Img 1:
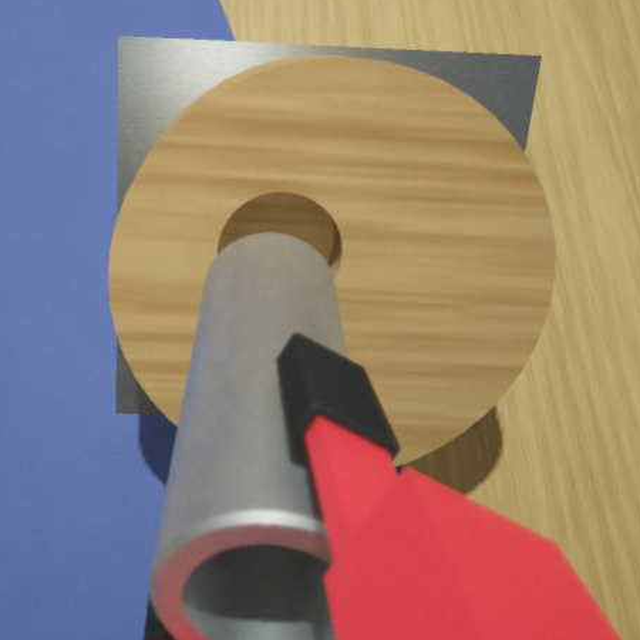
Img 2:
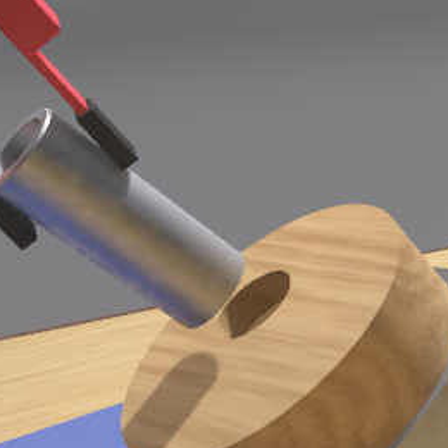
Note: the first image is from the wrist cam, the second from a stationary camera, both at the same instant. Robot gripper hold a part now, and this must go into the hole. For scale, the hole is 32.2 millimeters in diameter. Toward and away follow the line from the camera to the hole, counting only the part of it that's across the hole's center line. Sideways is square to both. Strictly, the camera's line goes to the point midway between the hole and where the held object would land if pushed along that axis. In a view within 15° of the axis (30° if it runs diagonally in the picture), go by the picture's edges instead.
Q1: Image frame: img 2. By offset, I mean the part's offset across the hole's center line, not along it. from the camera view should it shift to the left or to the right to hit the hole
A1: to the right
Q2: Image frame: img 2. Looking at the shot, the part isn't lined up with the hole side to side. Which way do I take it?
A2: Right
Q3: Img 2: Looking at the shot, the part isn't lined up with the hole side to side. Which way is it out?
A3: Left
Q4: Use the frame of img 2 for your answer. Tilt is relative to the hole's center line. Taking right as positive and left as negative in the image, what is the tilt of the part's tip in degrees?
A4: 10°
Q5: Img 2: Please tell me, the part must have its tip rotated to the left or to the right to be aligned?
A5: To the left.
